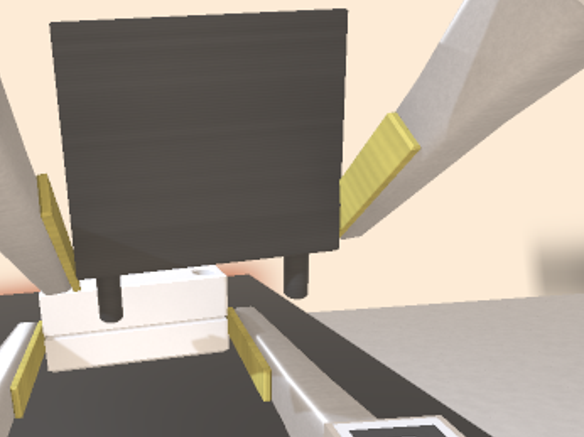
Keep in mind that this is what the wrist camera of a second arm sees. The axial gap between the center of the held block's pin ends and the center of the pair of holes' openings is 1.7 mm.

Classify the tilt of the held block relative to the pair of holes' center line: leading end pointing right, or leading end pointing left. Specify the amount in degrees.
0°
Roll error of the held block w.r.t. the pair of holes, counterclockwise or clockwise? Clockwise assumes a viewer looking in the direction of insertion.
Counterclockwise
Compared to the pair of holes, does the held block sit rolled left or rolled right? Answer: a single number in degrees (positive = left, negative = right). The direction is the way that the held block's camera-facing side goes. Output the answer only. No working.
-2
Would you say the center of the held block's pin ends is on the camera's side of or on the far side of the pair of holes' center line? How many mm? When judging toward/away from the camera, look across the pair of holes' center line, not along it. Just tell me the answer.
25.7 mm to the camera's side
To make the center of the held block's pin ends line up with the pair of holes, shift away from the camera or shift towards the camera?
Away
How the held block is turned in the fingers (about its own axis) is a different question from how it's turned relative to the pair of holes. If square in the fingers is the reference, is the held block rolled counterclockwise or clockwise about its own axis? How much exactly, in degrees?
2° counterclockwise
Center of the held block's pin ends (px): (206, 307)
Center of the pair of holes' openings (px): (132, 278)
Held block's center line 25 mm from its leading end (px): (202, 193)
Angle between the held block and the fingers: 49°
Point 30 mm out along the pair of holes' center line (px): (124, 172)
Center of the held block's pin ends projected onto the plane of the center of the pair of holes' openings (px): (206, 314)
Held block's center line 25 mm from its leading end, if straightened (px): (202, 193)
